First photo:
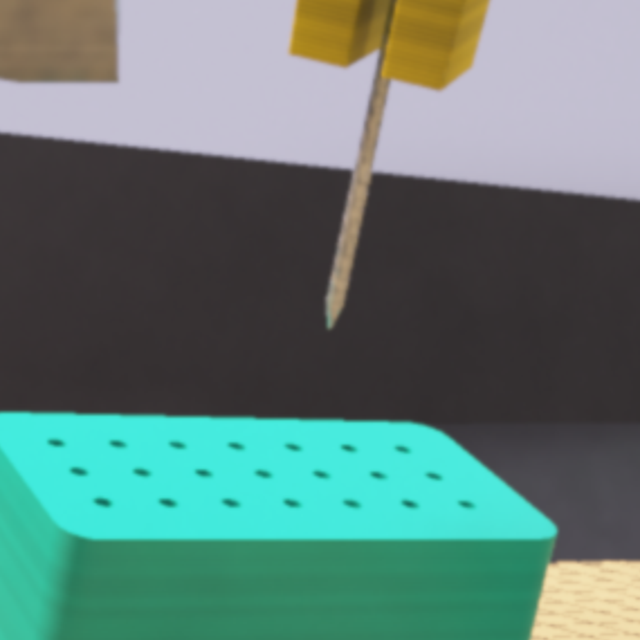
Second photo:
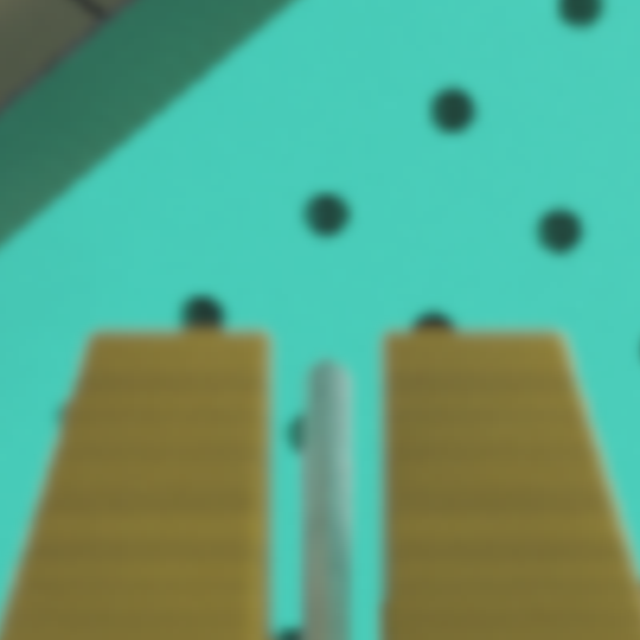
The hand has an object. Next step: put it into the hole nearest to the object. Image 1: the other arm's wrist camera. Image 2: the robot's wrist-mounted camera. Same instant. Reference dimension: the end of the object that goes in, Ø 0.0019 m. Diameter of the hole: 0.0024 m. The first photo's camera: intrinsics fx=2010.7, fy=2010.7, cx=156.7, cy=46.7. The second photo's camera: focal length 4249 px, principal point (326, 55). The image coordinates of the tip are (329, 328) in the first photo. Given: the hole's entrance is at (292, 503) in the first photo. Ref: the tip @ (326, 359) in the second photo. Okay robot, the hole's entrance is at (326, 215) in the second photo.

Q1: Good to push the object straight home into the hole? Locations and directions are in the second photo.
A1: Yes. It's lined up and straight, so push it straight in.
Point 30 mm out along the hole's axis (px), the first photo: (345, 254)
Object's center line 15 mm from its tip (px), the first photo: (356, 200)
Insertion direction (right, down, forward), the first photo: [-0.18, 0.97, 0.18]
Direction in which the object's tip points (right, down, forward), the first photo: [-0.18, 0.97, 0.18]
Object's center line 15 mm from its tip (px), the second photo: (326, 486)
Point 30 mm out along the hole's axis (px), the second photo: (326, 435)
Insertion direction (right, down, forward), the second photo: [0.00, -0.26, 0.97]
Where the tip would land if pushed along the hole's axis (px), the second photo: (326, 210)
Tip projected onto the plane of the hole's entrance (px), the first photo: (292, 504)
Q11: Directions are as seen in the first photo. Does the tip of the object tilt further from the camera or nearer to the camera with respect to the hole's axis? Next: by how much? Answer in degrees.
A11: 0°
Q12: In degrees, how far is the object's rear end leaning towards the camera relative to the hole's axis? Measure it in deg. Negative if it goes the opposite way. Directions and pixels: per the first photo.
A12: 0
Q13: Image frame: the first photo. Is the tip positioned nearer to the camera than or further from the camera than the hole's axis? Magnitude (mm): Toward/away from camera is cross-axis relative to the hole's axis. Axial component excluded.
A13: 0.2 mm nearer
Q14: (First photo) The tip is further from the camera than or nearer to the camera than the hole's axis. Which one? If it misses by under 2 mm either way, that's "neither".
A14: neither
